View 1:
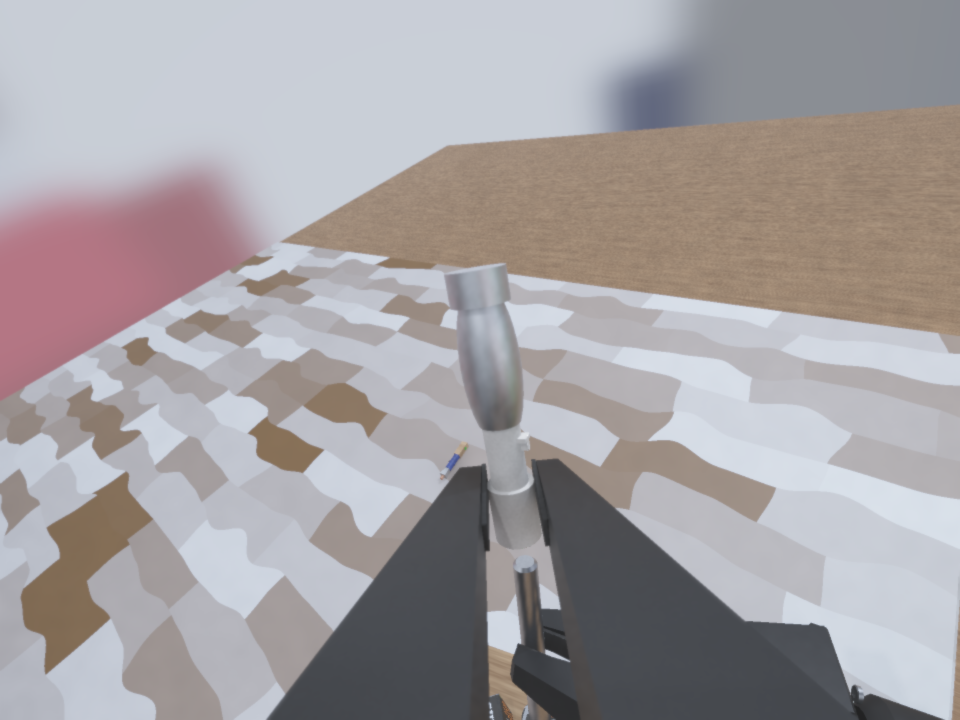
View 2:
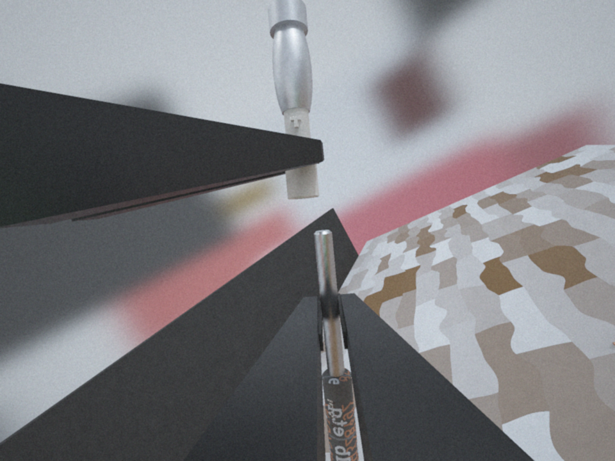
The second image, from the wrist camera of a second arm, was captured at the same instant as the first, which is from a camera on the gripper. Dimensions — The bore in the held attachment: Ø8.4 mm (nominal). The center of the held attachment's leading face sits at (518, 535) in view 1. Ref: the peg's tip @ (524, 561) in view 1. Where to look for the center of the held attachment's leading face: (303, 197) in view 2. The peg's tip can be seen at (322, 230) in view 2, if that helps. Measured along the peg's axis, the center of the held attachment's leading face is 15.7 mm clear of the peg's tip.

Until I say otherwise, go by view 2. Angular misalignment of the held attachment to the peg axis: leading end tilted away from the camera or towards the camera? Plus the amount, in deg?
3.7 deg towards

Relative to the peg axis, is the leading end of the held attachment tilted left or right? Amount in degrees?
0.7 deg left

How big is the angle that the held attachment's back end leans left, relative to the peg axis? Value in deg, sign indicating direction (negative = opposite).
-0.7

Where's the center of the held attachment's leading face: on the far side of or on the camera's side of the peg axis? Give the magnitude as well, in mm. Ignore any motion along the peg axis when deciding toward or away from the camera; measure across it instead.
1.3 mm to the camera's side

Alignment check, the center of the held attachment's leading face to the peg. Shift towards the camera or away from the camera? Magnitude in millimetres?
1.3 mm away

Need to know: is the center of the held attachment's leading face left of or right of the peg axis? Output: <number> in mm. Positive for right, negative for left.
-7.0

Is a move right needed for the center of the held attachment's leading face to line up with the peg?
yes
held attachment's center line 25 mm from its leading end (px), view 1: (506, 461)
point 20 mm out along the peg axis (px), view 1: (519, 508)
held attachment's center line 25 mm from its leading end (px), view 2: (298, 141)
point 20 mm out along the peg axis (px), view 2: (318, 186)
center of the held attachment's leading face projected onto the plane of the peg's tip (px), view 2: (307, 232)
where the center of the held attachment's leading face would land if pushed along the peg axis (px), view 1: (523, 577)
